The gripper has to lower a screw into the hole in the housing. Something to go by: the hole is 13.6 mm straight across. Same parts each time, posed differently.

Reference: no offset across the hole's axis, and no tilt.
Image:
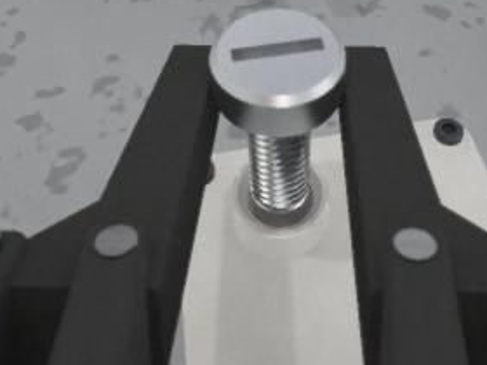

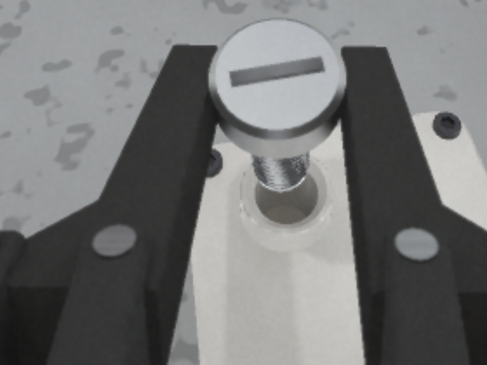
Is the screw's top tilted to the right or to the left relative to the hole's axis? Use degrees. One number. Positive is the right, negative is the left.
-2

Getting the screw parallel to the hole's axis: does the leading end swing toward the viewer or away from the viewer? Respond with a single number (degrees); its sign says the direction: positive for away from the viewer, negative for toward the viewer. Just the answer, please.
-7

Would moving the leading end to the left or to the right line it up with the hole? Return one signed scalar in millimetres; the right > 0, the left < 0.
1.3

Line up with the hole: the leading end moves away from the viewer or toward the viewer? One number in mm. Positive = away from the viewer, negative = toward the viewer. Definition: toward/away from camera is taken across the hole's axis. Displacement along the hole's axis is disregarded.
-2.5
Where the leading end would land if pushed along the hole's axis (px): (280, 177)
